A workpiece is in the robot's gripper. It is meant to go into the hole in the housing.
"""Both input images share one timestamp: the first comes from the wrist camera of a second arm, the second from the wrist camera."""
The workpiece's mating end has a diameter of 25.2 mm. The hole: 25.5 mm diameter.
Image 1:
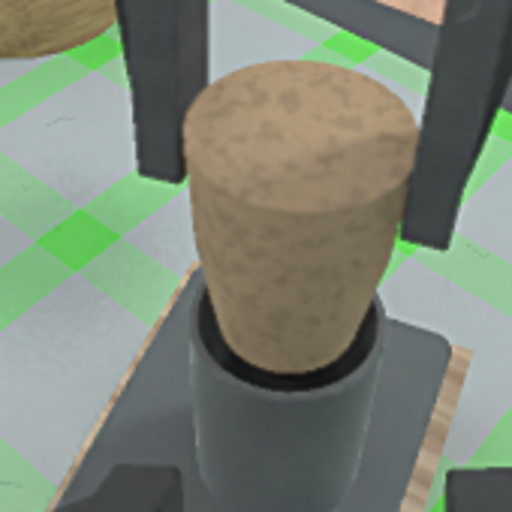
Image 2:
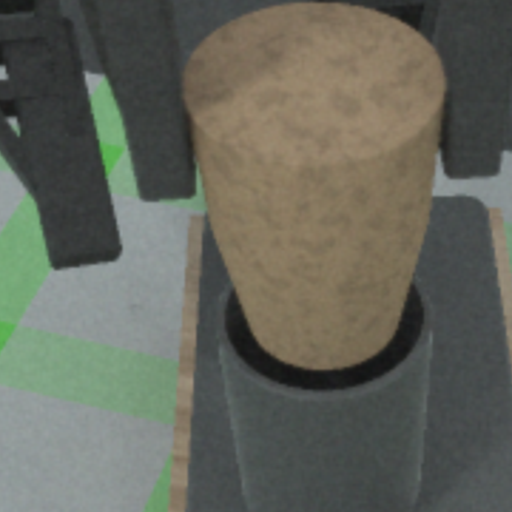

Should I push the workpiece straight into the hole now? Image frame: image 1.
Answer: Yes. It's lined up and straight, so push it straight in.
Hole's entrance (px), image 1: [288, 316]
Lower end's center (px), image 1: [288, 315]
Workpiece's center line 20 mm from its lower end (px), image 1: [295, 214]
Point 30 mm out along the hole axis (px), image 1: [301, 153]
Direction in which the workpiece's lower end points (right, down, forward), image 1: [-0.12, 0.64, 0.76]
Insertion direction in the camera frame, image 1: [-0.12, 0.64, 0.76]
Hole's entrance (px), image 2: [324, 312]
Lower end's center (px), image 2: [324, 311]
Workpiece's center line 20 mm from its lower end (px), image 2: [318, 186]
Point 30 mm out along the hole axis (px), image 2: [315, 113]
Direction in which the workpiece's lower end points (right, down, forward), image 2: [-0.01, 0.54, 0.84]
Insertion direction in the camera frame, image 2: [-0.01, 0.54, 0.84]
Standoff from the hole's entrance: 0.2 mm
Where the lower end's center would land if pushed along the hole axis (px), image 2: [324, 312]
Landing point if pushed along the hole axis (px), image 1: [288, 316]
